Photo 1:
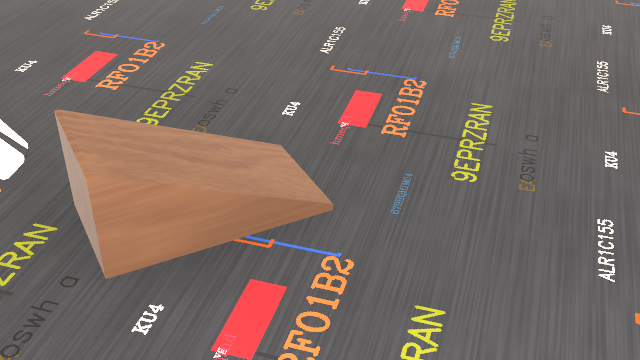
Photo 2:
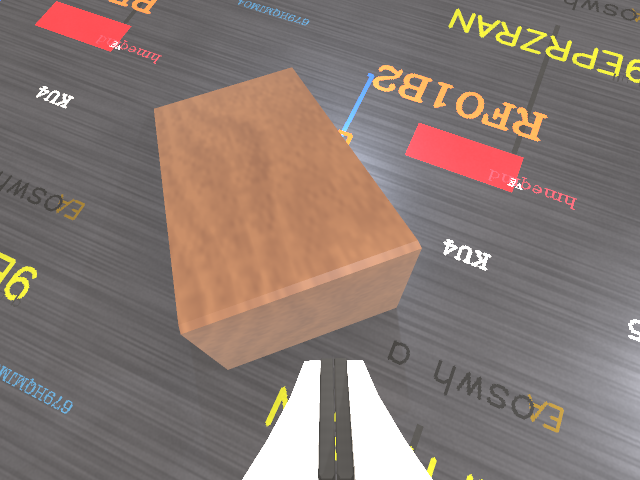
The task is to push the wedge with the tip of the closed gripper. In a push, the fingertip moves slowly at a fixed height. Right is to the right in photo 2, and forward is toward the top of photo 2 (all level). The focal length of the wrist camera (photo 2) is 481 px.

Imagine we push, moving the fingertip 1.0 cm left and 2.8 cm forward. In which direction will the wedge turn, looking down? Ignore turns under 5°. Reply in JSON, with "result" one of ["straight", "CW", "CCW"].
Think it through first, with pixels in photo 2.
The push goes from (334, 381) to (288, 249).
In photo 2, it goes mostly up.
The center of mass is at (271, 216). Projected to the push's height, it's at (258, 167).
The push's line passes through the center of mass.
Pushing up, through the center of mass, slides it with almost no turn.
Answer: {"result": "straight"}

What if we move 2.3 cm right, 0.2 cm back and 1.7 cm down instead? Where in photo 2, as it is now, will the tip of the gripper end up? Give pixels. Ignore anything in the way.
(438, 401)
